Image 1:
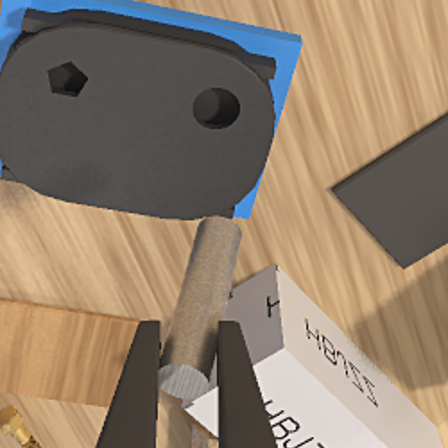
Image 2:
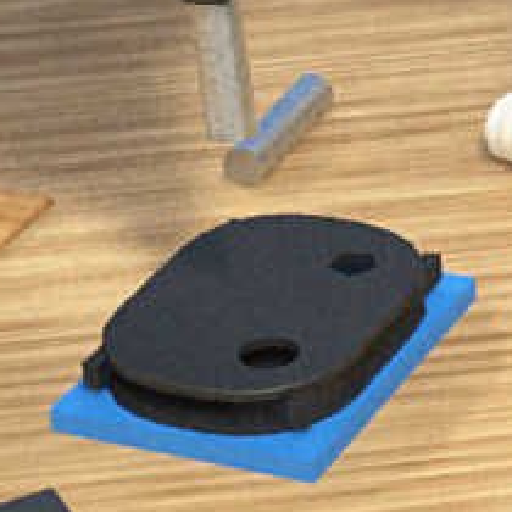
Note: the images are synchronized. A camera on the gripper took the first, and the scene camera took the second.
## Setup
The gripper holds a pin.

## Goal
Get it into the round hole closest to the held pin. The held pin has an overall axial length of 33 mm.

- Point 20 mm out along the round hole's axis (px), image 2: x=259, y=246
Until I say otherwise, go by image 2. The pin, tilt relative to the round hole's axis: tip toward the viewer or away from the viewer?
Toward
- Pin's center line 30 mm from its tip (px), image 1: x=186, y=366
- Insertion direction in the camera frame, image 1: [-0.04, -0.50, 0.86]
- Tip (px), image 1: x=219, y=233
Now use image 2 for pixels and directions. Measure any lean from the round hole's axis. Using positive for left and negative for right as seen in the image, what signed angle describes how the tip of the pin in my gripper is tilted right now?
-3°
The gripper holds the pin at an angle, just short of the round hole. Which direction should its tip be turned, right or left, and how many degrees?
Left, 3 degrees
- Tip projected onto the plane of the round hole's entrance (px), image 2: x=252, y=352
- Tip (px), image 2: x=233, y=136
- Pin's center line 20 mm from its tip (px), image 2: x=216, y=16
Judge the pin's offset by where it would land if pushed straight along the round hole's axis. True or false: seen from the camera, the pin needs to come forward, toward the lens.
True
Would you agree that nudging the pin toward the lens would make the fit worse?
No
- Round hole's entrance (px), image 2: x=268, y=352
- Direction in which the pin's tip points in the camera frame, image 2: [0.11, 0.96, 0.25]
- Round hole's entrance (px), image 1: x=216, y=108
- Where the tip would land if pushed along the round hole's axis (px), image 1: x=216, y=119
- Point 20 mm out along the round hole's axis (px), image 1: x=217, y=159
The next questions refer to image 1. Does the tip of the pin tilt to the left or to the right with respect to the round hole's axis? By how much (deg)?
Right, 11 degrees
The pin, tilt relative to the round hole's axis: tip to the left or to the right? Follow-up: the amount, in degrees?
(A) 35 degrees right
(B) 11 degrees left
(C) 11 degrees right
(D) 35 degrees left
C
